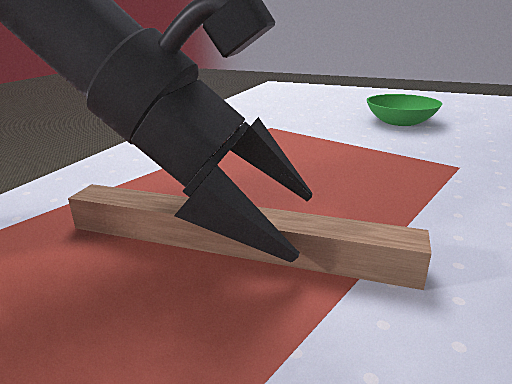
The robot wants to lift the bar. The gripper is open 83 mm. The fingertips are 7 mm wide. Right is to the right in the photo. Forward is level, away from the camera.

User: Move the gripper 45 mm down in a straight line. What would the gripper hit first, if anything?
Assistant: The table
